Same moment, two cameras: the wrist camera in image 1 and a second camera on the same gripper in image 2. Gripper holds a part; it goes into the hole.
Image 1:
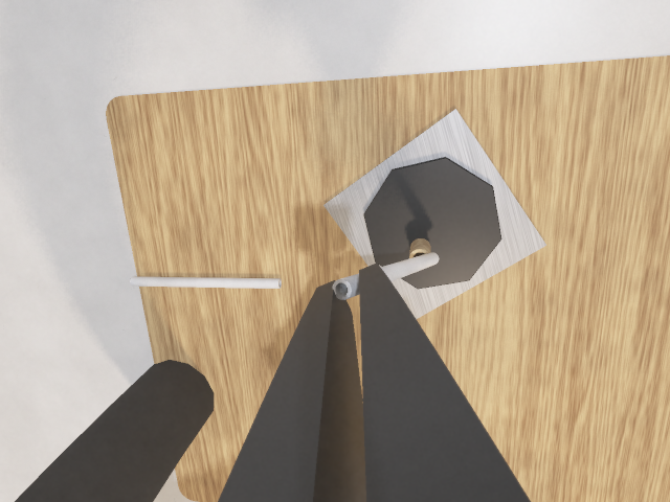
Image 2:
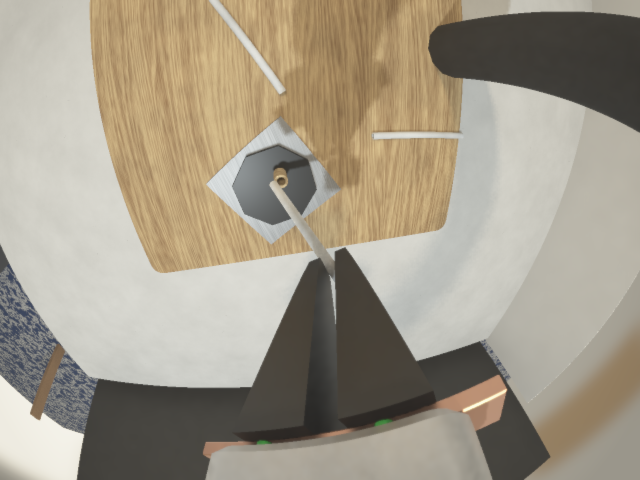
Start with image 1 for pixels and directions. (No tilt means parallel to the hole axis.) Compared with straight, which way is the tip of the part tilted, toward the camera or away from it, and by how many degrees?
Away from the camera, 12.7°

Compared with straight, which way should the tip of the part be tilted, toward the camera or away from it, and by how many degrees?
Toward the camera, 12.7°

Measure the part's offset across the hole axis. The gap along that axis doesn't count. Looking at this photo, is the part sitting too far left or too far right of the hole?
It's sitting too far right.

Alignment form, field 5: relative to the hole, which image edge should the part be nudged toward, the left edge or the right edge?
Left edge

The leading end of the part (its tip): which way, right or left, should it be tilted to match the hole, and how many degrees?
Left, 15.7°
